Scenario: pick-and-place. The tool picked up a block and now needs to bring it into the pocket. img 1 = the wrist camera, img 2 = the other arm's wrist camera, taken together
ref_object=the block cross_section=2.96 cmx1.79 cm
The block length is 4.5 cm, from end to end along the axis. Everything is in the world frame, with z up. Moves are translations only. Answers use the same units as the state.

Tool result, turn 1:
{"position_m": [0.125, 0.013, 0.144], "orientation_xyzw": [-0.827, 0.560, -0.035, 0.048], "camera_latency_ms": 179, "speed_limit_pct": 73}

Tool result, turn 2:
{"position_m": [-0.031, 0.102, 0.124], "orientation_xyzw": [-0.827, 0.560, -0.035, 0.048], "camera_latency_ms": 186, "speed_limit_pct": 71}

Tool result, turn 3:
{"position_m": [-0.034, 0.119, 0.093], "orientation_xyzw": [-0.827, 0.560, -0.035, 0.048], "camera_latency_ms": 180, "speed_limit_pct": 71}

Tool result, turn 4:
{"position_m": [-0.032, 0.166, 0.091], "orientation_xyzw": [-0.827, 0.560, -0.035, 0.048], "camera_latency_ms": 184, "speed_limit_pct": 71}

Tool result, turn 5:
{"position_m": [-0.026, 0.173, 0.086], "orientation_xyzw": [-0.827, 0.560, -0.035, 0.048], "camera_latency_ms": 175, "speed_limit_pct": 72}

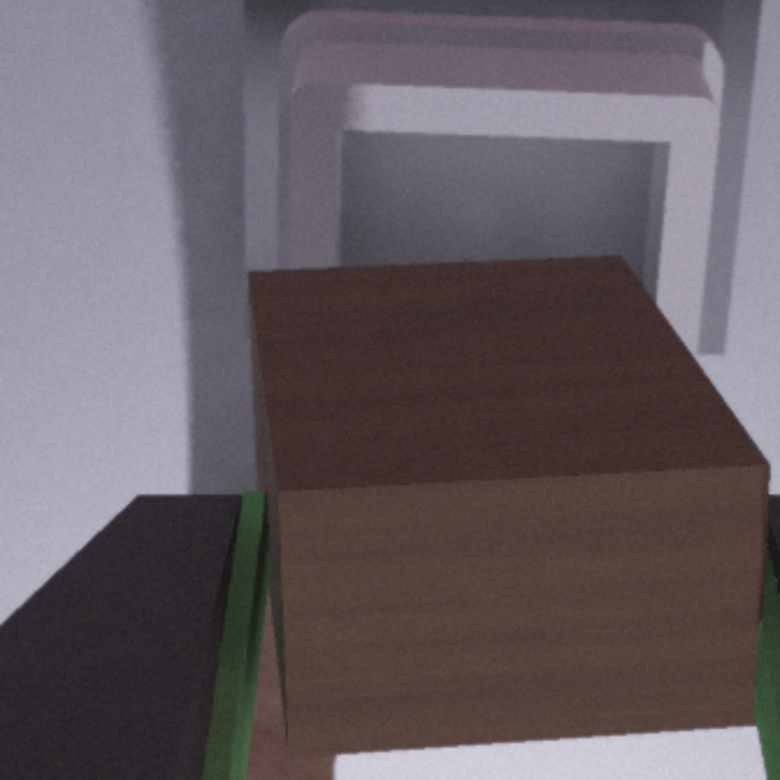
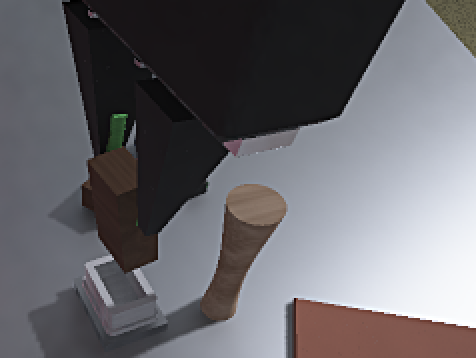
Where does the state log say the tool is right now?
[-0.026, 0.173, 0.086]

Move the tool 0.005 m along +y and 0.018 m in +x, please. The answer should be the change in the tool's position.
[0.018, 0.005, 0.000]
